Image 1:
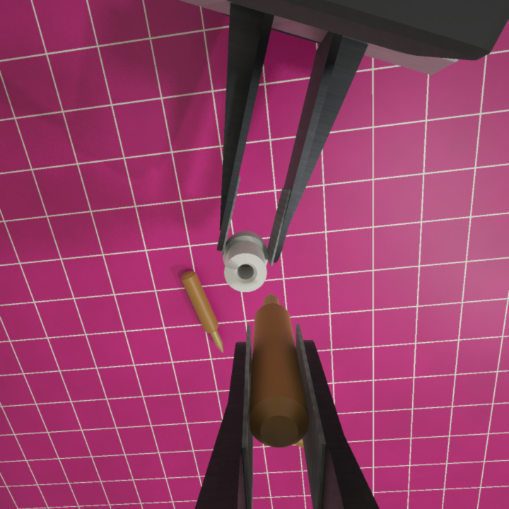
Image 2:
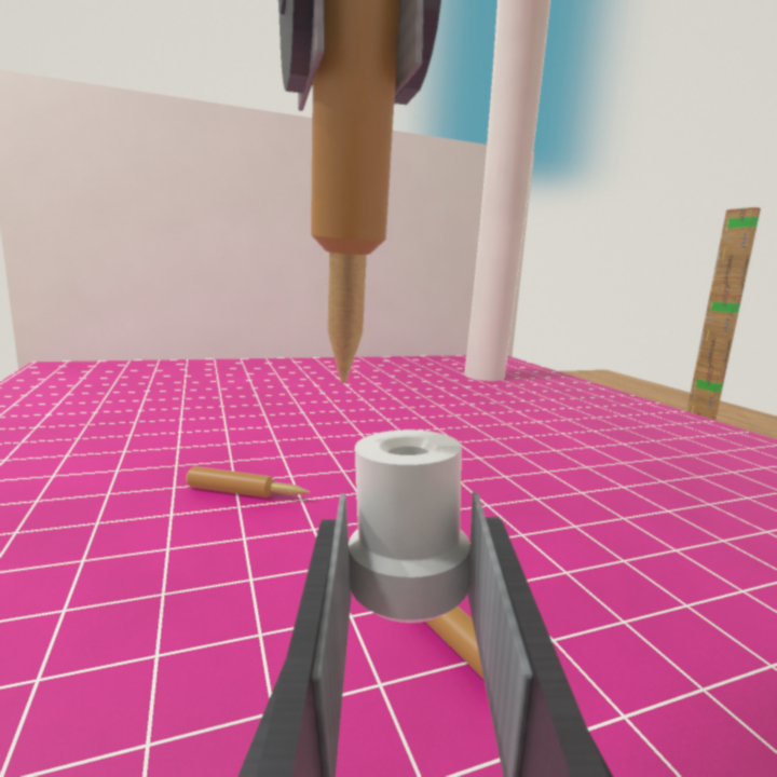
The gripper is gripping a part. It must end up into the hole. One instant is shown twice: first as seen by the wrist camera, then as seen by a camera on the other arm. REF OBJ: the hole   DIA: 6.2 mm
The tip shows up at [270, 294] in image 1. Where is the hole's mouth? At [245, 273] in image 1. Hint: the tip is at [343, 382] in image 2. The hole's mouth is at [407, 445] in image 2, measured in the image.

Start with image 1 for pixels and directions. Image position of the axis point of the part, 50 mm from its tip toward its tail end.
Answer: [276, 384]
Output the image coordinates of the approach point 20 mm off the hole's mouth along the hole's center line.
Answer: [245, 299]
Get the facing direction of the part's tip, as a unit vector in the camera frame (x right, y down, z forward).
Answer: [0.03, -0.24, 0.97]
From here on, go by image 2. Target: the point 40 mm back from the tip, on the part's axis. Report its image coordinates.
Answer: [354, 70]
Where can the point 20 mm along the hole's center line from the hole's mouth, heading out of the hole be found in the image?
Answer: [406, 308]
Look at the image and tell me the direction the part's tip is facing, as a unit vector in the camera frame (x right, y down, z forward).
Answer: [-0.06, 0.94, 0.32]
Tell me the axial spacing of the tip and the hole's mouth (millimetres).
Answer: 9 mm
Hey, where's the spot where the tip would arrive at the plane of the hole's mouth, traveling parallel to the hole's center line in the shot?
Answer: [345, 443]
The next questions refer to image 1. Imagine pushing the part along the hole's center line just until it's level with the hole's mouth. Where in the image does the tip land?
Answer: [269, 282]
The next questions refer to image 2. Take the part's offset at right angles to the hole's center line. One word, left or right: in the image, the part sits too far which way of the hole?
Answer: left
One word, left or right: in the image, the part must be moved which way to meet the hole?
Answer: right
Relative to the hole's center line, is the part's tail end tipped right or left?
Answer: right
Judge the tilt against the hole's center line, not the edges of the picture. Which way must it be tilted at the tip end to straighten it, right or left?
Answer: right
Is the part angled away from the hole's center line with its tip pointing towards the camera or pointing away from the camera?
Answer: away
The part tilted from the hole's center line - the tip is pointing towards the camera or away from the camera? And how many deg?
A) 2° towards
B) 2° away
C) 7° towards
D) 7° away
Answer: D
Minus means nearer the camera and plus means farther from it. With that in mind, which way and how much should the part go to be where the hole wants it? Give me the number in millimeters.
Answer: -2 mm
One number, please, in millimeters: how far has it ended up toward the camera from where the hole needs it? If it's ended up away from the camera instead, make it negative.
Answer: -2 mm
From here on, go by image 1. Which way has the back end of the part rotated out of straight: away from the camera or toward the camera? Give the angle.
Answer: Toward the camera, 8°
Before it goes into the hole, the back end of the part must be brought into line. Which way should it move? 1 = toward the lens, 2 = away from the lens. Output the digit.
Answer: 2
